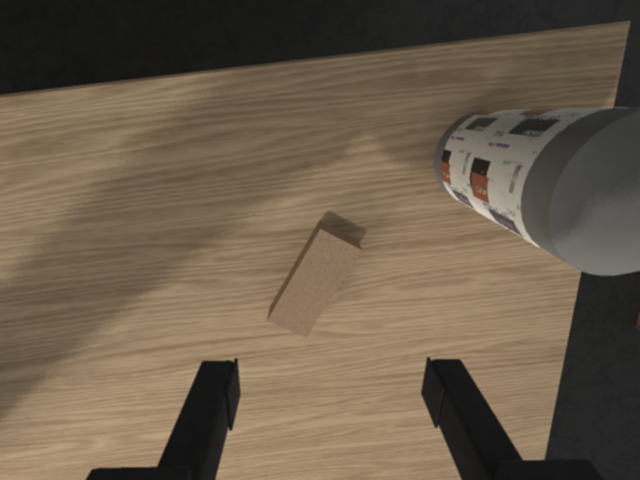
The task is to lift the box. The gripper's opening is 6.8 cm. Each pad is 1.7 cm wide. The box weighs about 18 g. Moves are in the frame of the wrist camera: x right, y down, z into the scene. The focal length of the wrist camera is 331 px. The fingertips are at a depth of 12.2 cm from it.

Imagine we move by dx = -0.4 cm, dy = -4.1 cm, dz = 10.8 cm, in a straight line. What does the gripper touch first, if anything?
Nothing

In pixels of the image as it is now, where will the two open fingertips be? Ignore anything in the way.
[271, 252] and [369, 252]

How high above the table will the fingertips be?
4.1 cm

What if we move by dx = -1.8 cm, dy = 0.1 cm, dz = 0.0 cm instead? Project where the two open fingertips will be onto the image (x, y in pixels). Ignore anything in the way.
[189, 380] and [375, 379]

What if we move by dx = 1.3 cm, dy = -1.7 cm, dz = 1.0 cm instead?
[278, 324] and [447, 324]
